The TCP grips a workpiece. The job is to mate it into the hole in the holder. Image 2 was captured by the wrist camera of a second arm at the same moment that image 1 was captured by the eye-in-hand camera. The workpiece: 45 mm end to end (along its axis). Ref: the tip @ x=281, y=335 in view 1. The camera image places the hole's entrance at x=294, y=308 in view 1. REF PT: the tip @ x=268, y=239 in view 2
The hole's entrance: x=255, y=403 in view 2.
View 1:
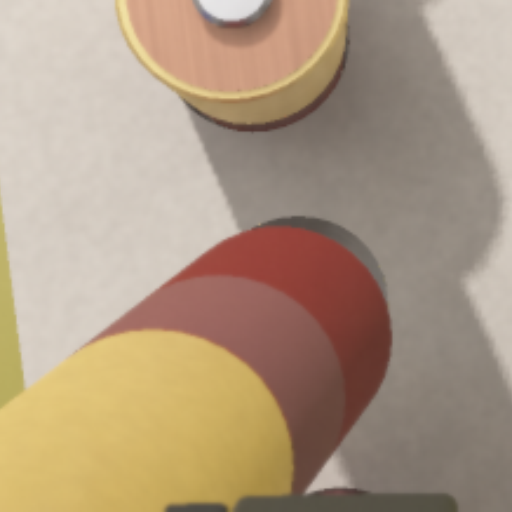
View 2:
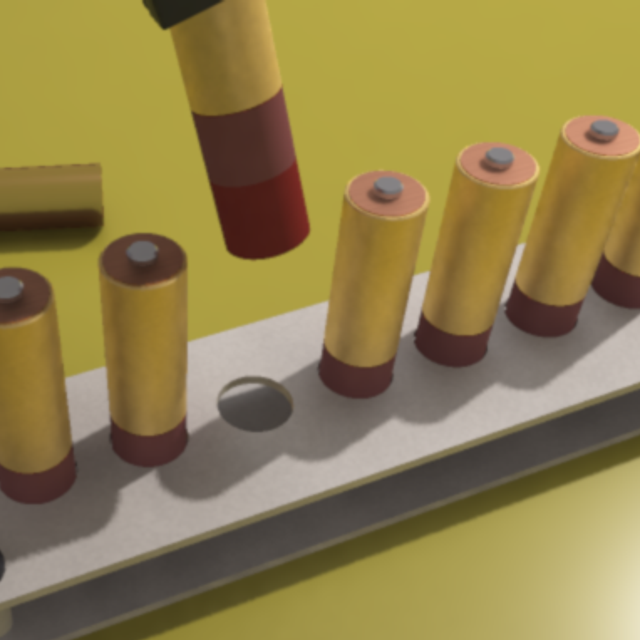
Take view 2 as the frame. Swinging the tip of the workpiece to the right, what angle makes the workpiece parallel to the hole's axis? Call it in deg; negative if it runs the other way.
-15

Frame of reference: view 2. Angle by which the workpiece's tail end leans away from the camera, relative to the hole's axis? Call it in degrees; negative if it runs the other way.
9

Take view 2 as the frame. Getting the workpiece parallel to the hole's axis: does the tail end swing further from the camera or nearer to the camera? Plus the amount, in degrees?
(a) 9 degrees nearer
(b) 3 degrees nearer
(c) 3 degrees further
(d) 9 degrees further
a

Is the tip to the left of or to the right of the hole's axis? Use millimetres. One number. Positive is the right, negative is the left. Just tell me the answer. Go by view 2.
0
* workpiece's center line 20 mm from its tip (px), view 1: x=141, y=478
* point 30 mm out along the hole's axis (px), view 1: x=283, y=338
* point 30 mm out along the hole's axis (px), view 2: x=268, y=234
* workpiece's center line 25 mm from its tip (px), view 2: x=222, y=38
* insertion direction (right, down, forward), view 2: [0.02, 0.68, 0.73]
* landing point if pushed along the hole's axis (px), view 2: x=255, y=402
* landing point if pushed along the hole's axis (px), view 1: x=292, y=306

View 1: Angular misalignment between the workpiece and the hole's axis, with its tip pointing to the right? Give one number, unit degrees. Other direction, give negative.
13

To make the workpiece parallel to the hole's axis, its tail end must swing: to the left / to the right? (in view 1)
right
